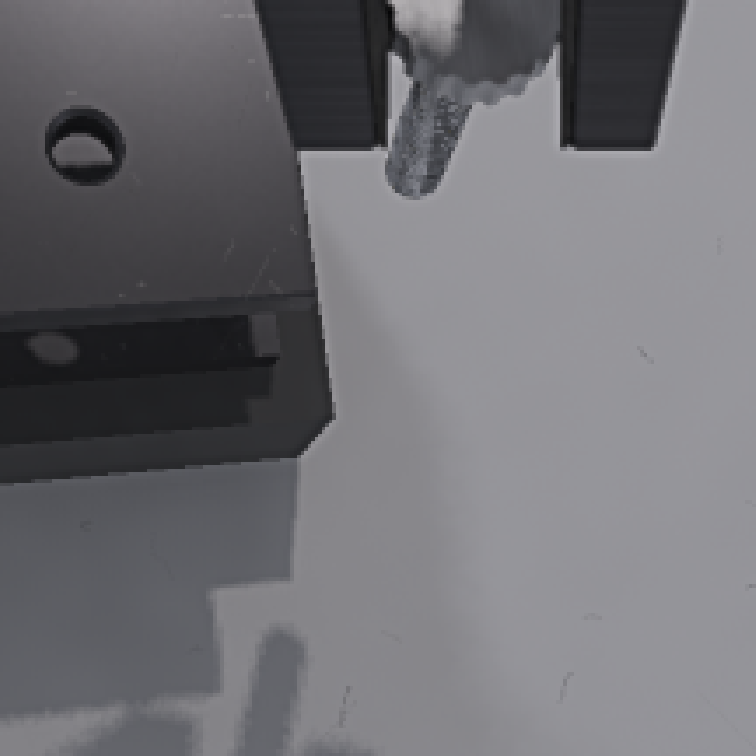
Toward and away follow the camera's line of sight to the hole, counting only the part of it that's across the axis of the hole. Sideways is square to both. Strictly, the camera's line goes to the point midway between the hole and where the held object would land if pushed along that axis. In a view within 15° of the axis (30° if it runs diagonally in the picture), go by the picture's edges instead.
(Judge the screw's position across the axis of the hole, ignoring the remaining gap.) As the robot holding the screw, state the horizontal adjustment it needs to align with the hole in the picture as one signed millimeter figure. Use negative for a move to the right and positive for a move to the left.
+30.2 mm
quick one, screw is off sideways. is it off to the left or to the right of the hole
to the right
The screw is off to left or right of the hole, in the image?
Right
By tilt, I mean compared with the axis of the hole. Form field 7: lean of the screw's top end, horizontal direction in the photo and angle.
Left, 5.1°
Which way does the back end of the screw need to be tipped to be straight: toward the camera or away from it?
The back end needs to be tipped away from the camera.
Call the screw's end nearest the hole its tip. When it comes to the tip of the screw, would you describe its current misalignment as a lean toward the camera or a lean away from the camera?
Away
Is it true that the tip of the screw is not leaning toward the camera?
Yes
